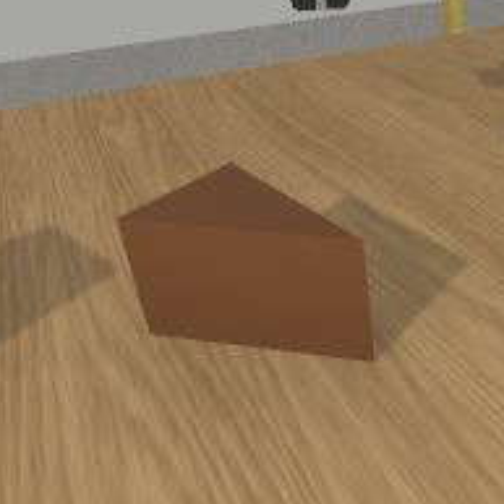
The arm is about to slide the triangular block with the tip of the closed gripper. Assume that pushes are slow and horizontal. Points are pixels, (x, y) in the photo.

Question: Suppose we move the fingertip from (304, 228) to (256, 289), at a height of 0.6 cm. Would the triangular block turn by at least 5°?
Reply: Yes.
